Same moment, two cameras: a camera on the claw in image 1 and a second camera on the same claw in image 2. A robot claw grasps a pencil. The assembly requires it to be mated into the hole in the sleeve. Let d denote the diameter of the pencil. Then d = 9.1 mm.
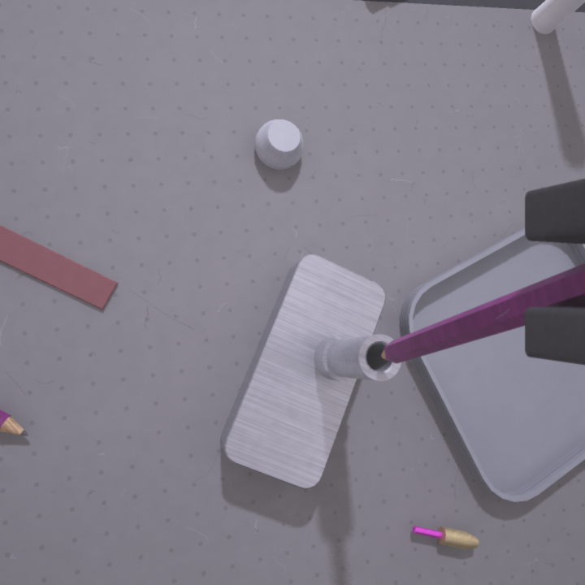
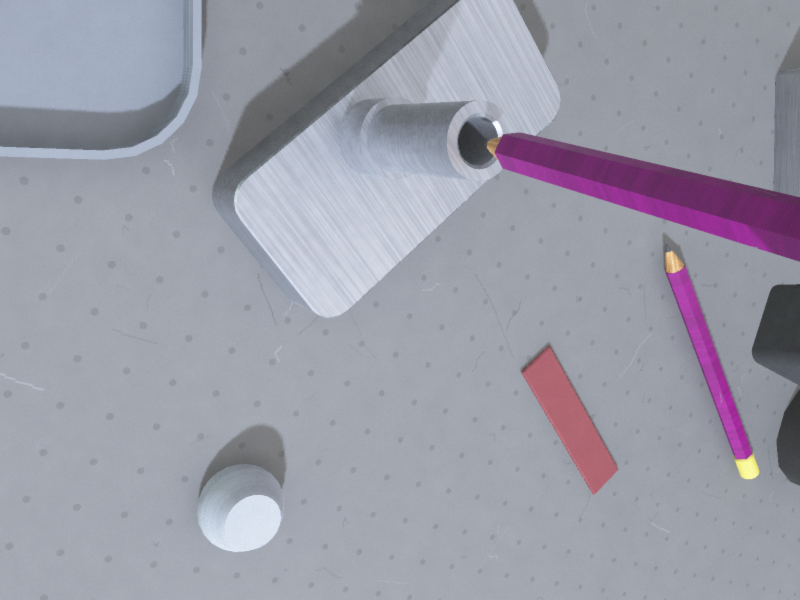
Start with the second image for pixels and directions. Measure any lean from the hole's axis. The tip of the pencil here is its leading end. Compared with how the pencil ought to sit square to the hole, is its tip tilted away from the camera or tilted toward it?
Away from the camera
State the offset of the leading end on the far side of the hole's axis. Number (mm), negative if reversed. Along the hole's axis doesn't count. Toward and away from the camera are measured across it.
0.1
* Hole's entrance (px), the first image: (380, 357)
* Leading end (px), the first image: (381, 356)
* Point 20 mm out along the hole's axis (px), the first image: (402, 357)
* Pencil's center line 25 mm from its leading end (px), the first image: (409, 346)
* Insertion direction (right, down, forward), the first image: [-0.24, 0.13, 0.96]
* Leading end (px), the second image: (485, 143)
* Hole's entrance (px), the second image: (480, 141)
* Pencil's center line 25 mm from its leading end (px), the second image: (543, 159)
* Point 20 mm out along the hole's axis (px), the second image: (531, 142)
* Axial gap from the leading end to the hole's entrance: 2.1 mm
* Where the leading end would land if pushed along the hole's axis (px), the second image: (480, 143)
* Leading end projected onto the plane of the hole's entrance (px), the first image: (379, 356)
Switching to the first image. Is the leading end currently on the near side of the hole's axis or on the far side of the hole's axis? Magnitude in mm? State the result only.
0.3 mm to the near side
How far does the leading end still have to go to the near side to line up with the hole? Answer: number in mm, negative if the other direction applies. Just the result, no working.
-0.3
